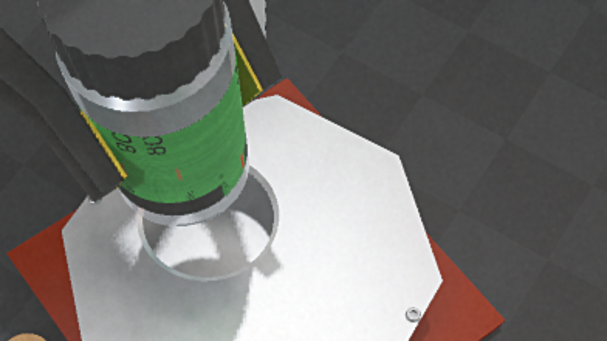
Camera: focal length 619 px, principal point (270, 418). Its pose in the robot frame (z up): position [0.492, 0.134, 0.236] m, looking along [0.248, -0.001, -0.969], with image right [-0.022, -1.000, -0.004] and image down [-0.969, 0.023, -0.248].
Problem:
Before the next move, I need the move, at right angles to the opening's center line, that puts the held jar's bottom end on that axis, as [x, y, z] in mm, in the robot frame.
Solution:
[6.5, -4.0, 0.0]

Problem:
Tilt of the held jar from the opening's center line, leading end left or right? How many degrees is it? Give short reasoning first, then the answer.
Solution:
Leading end at (183, 169)
50 mm back along its center line: (143, 37)
If it were straight, that would be at (153, 34)
The difference has a component of 10.5 px left
At about 4.26 px/mm, that's 10.5 / 4.26 = 2.5 mm
Its top leans asin(2.5 / 50) = 3° that way, so its leading end points right
=> right, 3 degrees

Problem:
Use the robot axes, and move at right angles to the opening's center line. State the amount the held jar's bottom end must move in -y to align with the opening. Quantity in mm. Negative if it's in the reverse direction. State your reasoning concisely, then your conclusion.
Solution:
Move right ≈ 5.1 mm, along [0.18, -0.98, 0.00]
Move away from the camera ≈ 5.7 mm, along [0.98, 0.18, 0.00]
y: 5.1 × -0.98 + 5.7 × 0.18 = -4.0 mm
=> 4.0

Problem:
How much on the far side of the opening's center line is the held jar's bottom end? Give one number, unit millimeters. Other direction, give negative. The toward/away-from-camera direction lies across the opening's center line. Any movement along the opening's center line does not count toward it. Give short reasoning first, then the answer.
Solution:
Leading end at (183, 169), opening at (208, 215)
Gap along the axis ≈ 35.9 mm
Pushed straight in, it lands at (197, 231)
Its miss has a component of 13.6 px towards the camera
Scale that way ≈ 2.4 px/mm
Offset = 13.6 / 2.4 = 5.7 mm
=> -5.7

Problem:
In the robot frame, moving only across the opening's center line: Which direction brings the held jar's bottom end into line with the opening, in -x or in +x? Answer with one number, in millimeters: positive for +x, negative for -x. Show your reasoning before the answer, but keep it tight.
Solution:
Move right ≈ 5.1 mm, along [0.18, -0.98, 0.00]
Move away from the camera ≈ 5.7 mm, along [0.98, 0.18, 0.00]
x: 5.1 × 0.18 + 5.7 × 0.98 = 6.5 mm
=> 6.5

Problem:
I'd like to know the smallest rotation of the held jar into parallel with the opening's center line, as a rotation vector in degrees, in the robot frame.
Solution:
[3, 1, 0]

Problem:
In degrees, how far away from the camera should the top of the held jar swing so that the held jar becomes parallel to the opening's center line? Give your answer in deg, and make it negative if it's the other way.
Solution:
0

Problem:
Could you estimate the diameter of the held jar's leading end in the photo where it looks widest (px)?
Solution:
120 px

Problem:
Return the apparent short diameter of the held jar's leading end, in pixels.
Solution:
104 px

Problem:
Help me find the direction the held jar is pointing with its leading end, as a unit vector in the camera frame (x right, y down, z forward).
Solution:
[0.05, 0.23, 0.97]

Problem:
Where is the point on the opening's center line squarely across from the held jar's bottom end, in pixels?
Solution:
(196, 151)
